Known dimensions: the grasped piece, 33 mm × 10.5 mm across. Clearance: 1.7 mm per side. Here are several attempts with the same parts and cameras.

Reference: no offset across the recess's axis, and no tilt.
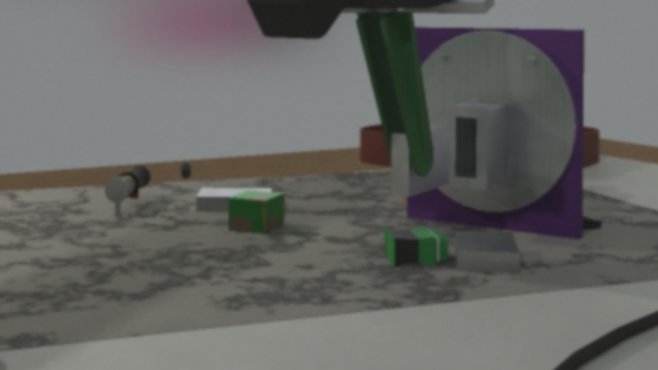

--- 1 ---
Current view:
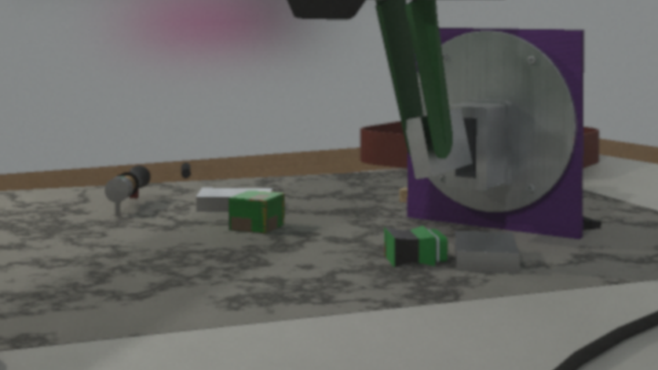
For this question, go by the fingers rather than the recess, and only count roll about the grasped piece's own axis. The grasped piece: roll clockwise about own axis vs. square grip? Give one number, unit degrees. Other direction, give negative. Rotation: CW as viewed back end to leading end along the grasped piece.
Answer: -12.8
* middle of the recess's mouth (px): [465, 147]
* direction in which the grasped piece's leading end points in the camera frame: [0.55, -0.02, 0.83]

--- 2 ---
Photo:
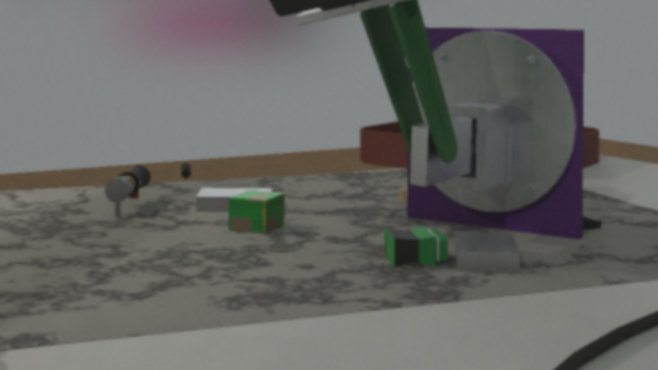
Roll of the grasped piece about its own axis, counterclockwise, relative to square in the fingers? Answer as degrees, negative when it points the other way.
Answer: -14.2
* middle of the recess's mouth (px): [465, 147]
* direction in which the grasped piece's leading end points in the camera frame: [0.60, -0.02, 0.80]

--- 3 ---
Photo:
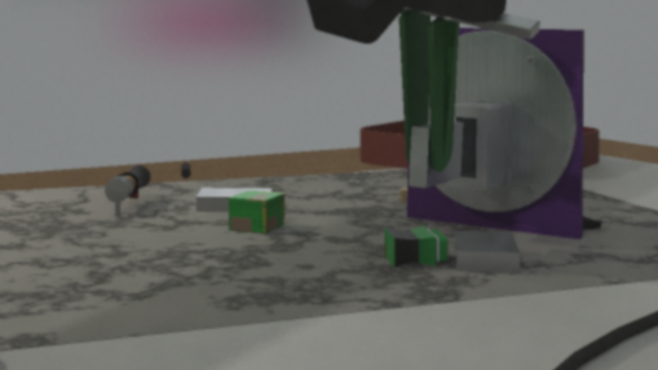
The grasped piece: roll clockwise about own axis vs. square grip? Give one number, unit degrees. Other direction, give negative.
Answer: -10.1
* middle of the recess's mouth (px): [465, 147]
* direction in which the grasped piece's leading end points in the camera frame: [0.48, 0.04, 0.87]
